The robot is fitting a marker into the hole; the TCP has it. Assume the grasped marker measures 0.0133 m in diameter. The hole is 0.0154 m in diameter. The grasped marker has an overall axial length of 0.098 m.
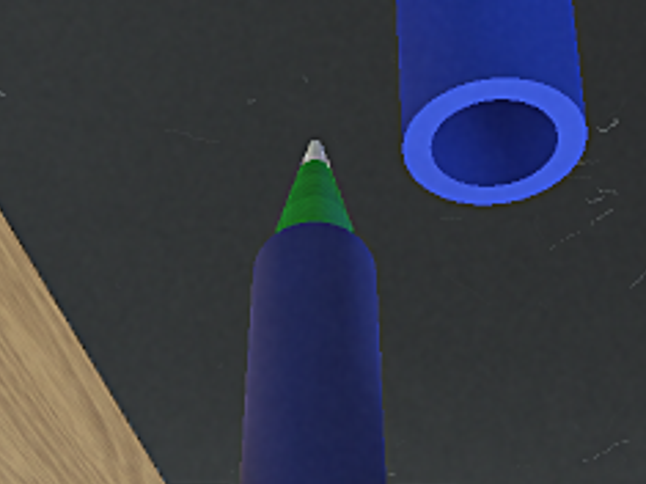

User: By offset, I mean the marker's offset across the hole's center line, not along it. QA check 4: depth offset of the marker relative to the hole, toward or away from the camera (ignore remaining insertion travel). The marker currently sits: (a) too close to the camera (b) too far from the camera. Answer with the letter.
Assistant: a

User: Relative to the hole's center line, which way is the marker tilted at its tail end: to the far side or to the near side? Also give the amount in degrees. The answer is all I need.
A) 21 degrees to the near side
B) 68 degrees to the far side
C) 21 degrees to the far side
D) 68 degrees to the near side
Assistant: A

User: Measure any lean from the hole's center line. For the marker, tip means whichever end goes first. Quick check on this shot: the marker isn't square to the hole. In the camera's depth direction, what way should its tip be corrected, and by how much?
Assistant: Toward the camera, 21°

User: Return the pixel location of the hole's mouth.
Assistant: (494, 144)

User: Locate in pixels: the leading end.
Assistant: (315, 144)

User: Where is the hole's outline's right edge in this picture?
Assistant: (557, 140)

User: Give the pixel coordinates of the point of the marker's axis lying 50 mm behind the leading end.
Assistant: (313, 386)

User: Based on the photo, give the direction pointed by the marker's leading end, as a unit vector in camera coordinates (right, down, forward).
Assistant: [0.02, -0.67, 0.75]

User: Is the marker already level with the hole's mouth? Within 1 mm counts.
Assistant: yes

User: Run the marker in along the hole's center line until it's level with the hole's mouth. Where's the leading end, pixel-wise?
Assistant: (315, 142)
